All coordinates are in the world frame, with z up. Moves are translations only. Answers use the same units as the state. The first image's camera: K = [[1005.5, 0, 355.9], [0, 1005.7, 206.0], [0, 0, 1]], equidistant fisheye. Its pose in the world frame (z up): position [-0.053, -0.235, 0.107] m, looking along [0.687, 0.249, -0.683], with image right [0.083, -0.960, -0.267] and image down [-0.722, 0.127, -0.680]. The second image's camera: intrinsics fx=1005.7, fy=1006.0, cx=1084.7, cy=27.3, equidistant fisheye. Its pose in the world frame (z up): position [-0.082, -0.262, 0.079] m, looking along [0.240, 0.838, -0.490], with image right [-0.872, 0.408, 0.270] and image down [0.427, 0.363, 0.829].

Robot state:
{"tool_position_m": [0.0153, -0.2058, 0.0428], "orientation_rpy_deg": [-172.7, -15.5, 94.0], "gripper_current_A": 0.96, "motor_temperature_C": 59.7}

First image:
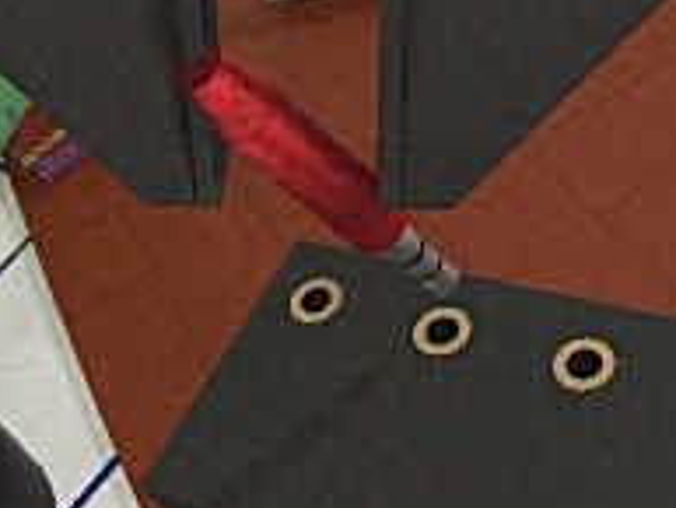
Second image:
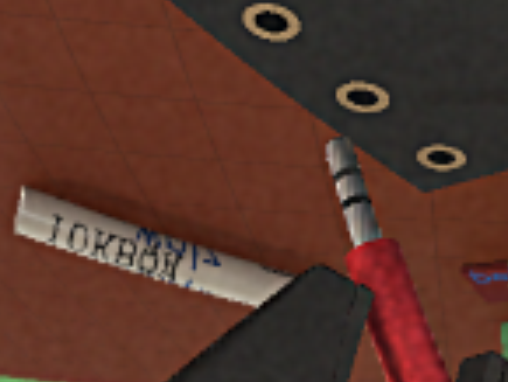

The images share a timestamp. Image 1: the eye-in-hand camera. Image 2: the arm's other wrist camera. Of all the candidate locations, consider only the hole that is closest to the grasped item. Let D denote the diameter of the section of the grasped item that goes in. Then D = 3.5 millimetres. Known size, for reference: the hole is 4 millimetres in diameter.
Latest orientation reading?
[-172.7, -15.5, 94.0]
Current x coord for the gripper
0.0153
